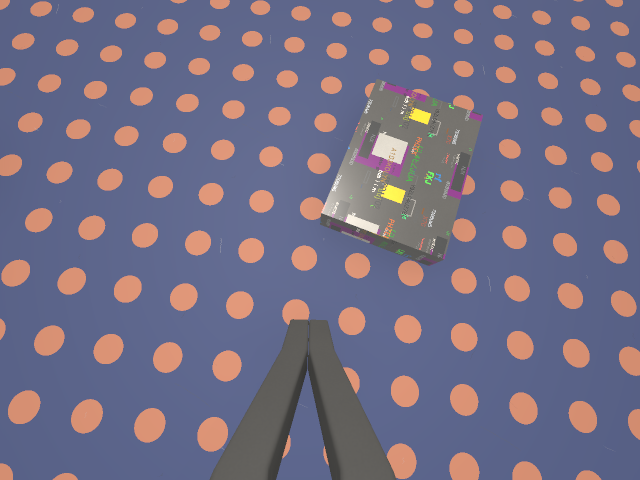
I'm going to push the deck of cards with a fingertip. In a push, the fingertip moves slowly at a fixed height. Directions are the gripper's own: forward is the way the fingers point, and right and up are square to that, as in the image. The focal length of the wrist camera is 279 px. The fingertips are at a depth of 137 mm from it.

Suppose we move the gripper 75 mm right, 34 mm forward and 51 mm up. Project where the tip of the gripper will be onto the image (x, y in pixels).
(445, 218)

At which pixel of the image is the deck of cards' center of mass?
(402, 169)

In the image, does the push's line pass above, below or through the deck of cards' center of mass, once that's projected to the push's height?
Below it

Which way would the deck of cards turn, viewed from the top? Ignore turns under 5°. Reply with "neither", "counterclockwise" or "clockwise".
counterclockwise
